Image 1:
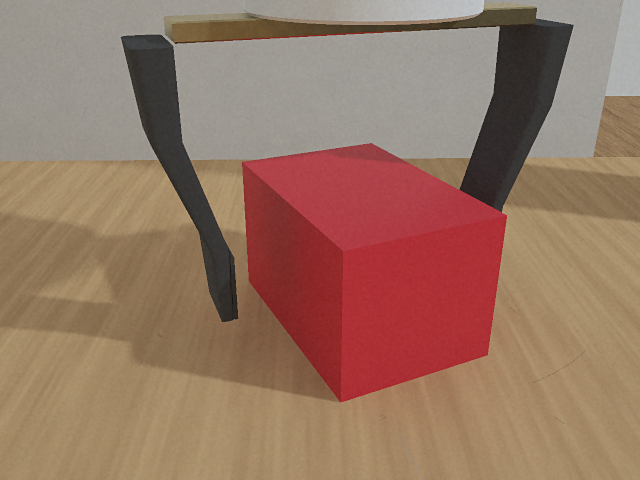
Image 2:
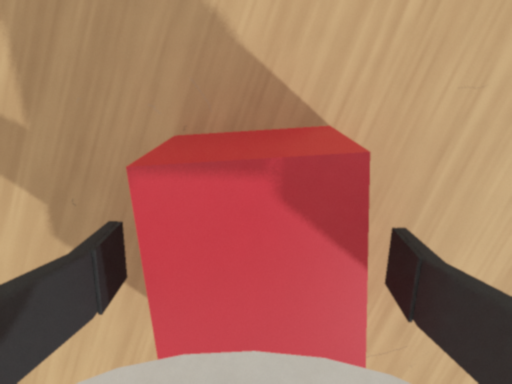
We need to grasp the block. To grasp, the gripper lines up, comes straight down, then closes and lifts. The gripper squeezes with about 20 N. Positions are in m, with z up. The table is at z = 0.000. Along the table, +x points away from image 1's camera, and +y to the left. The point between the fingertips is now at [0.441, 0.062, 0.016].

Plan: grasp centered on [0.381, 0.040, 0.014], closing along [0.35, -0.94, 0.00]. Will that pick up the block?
No.
